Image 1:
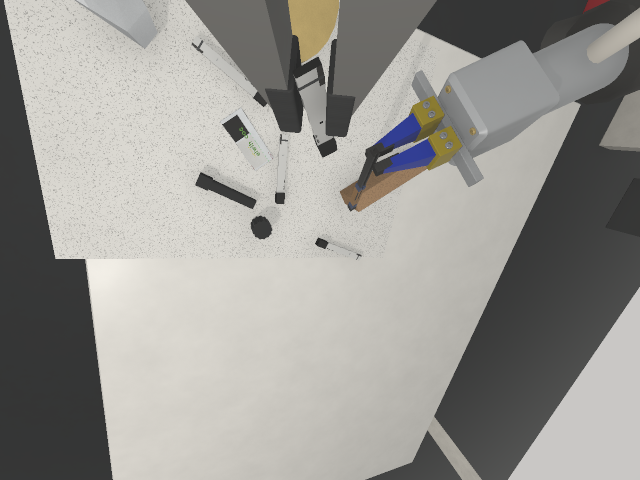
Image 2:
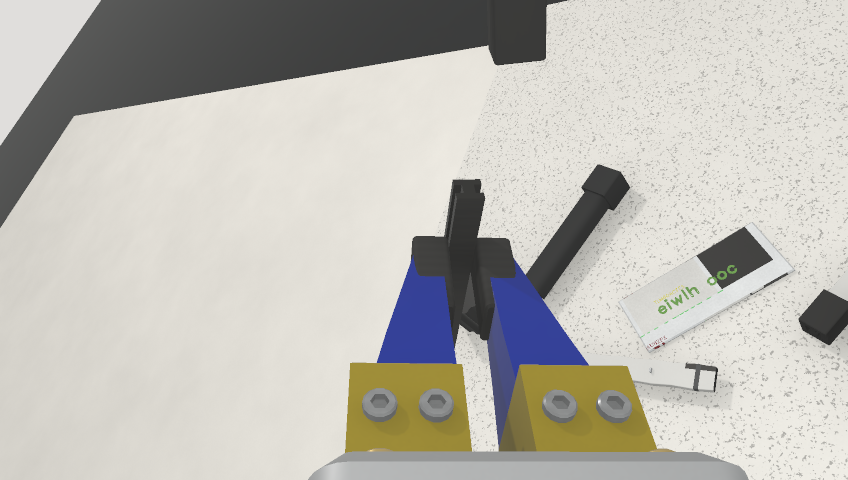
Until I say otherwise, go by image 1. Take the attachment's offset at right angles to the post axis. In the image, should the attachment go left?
No

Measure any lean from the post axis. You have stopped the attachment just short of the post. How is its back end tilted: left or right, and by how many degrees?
Left, 3°

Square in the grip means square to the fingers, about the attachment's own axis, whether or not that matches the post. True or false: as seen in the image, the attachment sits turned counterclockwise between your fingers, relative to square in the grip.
True

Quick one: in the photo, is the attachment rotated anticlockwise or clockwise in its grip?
It's rotated anticlockwise in its grip.

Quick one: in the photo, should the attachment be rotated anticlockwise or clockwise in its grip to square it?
It should be rotated clockwise in its grip.

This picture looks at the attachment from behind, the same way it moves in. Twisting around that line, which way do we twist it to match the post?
Counterclockwise.

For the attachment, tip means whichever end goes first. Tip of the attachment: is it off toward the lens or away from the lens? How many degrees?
Away from the lens, 14°

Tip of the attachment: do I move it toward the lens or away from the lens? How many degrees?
Toward the lens, 14°

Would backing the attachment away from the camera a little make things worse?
No
